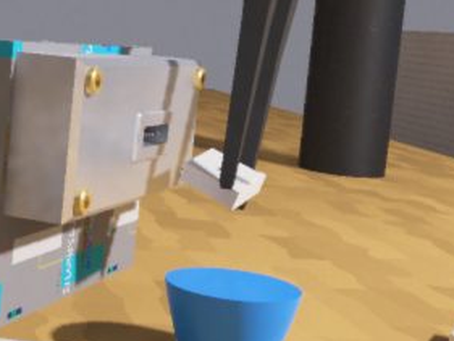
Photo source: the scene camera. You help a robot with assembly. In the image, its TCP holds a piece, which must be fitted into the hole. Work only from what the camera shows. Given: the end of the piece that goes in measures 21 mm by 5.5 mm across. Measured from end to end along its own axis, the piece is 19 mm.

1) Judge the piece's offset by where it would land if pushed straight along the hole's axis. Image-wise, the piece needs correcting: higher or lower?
Higher
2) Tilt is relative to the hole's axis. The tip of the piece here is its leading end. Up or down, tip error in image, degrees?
Up 20°
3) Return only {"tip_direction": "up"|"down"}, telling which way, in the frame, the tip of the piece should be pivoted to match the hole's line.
{"tip_direction": "down"}
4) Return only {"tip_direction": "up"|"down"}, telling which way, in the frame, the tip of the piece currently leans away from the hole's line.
{"tip_direction": "up"}
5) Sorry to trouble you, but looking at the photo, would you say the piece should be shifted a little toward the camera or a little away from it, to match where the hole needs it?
toward
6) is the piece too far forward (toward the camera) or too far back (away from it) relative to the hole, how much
too far back, 11.9 mm
